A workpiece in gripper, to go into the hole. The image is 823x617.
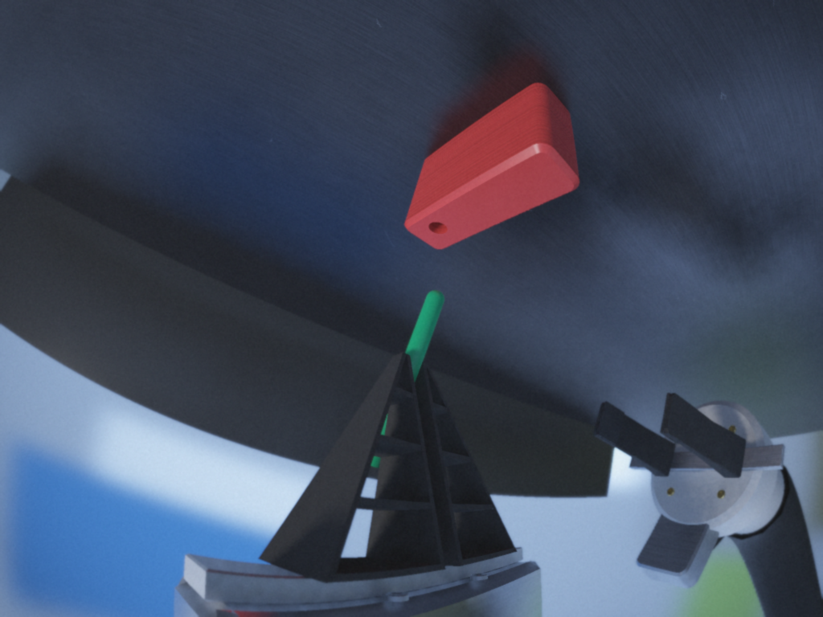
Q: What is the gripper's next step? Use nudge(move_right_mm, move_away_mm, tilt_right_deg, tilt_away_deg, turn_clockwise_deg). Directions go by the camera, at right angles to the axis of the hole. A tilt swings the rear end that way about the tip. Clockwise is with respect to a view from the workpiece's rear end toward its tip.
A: nudge(-5.1, -6.8, 7, -6, 0)
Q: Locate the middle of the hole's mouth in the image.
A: [437, 228]
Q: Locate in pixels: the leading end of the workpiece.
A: [438, 291]
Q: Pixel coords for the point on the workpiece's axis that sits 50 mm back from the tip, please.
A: [386, 430]
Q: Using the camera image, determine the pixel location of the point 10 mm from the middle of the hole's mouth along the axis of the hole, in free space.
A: [432, 250]
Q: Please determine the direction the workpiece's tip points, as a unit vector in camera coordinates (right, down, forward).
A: [0.35, -0.89, 0.28]
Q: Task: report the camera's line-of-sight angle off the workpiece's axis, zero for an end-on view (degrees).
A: 69 degrees
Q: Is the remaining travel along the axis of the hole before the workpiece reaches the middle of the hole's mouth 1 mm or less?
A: no
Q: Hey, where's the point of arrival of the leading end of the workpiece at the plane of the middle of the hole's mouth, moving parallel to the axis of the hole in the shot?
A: [449, 241]
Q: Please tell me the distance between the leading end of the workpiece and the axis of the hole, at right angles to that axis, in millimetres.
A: 8.5 mm
